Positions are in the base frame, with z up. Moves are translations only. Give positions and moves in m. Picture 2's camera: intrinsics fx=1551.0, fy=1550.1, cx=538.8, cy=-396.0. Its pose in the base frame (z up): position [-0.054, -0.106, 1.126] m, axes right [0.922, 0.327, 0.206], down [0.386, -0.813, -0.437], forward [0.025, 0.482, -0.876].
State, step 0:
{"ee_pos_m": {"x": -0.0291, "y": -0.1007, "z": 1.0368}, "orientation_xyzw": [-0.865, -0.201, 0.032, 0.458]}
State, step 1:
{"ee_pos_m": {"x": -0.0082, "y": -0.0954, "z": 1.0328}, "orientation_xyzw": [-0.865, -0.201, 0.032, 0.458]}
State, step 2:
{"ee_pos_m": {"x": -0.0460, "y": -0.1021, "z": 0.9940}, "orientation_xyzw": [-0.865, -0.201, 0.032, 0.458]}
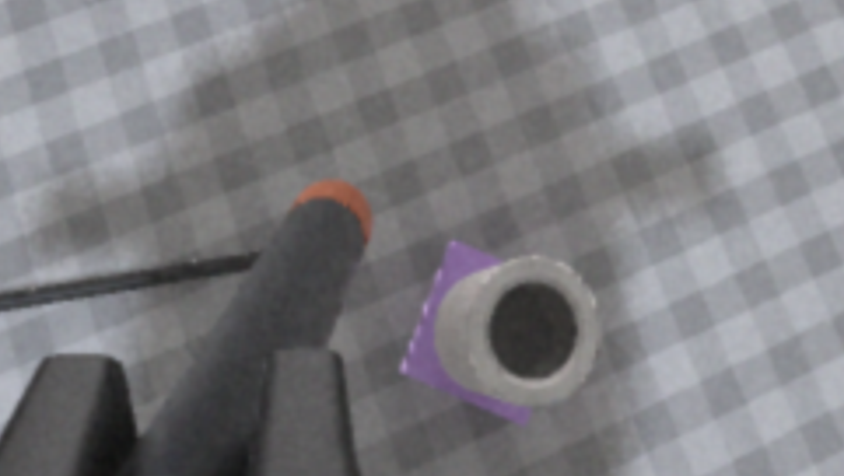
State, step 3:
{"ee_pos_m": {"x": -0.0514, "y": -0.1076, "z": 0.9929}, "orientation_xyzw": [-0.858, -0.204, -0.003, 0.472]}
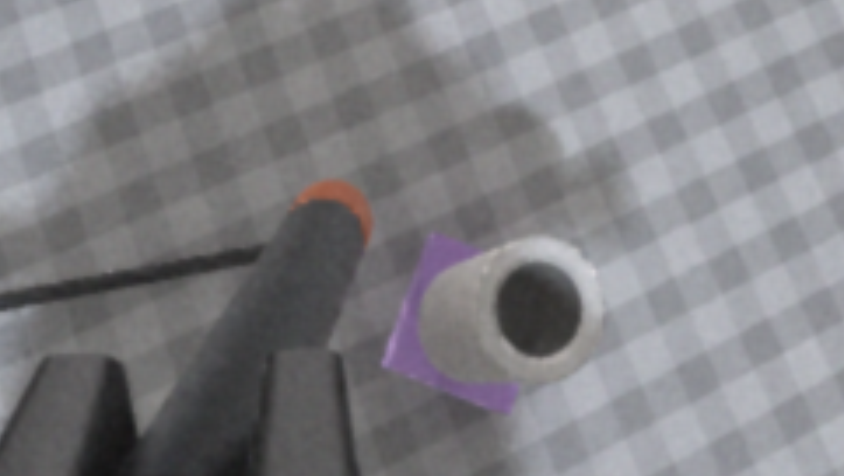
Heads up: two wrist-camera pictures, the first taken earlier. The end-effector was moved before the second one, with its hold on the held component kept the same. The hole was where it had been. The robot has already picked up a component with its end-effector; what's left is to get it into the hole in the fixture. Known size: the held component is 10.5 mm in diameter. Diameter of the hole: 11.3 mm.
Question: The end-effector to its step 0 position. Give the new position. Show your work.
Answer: Now at {"x": -0.0514, "y": -0.1076, "z": 0.9929}
Move by {"x": 0.0223, "y": 0.0069, "z": 0.0439}
x: -0.0514 + 0.0223 = -0.0291
y: -0.1076 + 0.0069 = -0.1007
z: 0.9929 + 0.0439 = 1.0368
So: {"x": -0.0291, "y": -0.1007, "z": 1.0368}
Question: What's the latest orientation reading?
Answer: [-0.858, -0.204, -0.003, 0.472]
